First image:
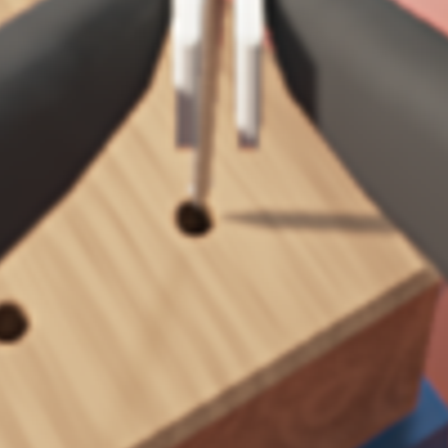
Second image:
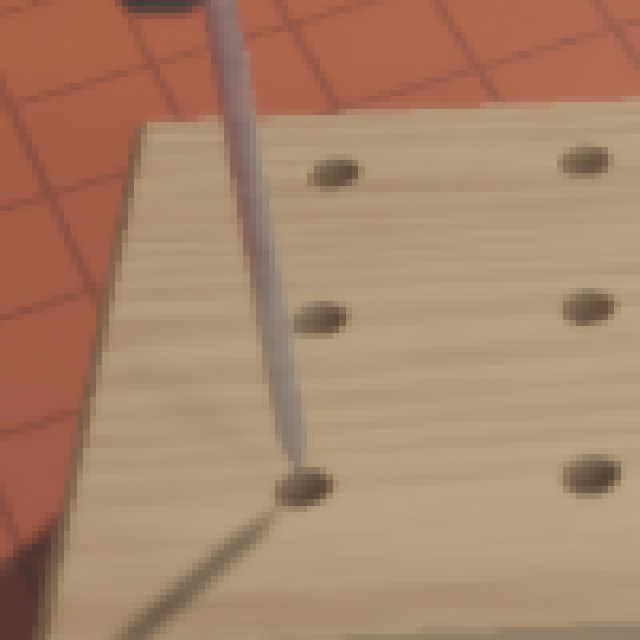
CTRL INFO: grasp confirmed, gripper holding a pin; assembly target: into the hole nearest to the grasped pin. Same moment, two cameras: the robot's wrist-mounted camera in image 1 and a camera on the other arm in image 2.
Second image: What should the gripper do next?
It's lined up and straight, so push it straight in.
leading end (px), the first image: (199, 207)
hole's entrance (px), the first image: (195, 217)
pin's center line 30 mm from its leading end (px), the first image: (212, 13)
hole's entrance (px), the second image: (301, 487)
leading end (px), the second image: (298, 472)
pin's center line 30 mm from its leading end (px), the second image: (234, 95)
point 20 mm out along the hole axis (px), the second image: (268, 240)
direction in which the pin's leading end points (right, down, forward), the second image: [0.07, 0.76, 0.64]
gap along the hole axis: 1.5 mm
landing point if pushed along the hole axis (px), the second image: (300, 490)
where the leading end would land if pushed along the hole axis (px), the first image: (199, 216)
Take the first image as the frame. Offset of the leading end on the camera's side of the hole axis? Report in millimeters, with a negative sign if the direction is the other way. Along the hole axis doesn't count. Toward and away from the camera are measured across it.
-0.1
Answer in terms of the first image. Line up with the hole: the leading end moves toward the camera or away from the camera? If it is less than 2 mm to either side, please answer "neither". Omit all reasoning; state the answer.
neither
